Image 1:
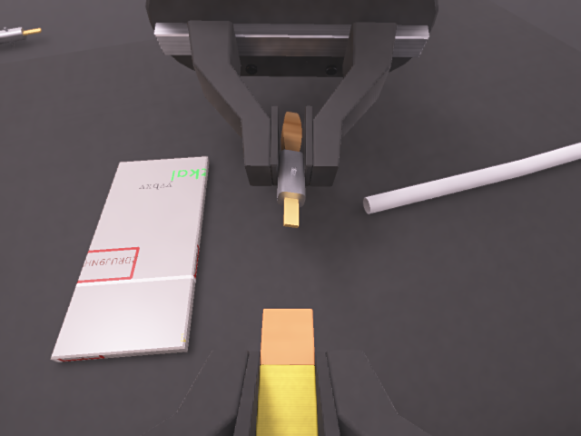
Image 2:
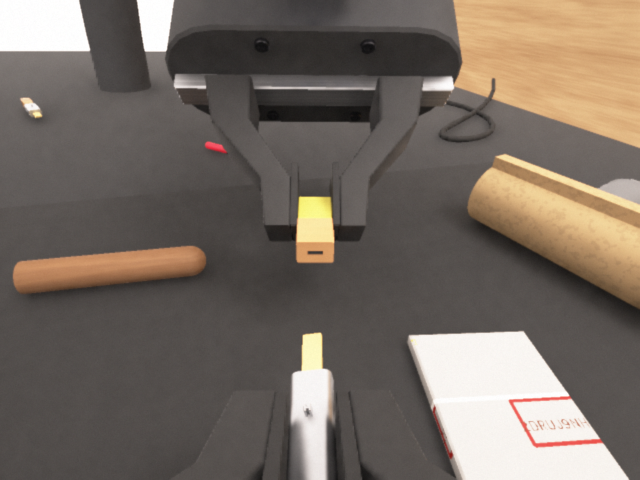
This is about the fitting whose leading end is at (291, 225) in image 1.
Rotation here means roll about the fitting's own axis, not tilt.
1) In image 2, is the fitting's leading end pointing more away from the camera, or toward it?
away
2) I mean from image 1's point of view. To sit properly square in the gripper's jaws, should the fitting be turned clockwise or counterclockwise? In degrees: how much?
counterclockwise, 10°
